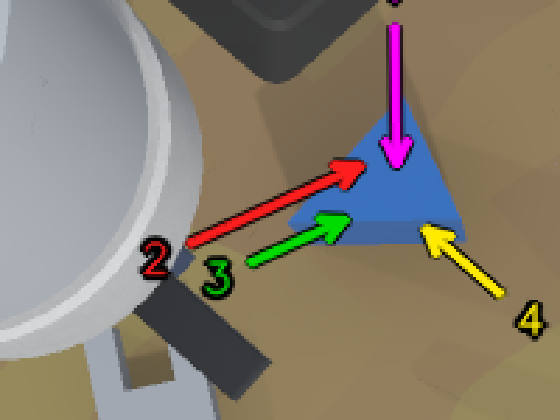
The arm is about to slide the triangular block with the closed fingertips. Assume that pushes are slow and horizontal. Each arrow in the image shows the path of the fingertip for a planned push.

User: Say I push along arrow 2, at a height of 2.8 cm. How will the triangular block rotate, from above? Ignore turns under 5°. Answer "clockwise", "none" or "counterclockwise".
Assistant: none
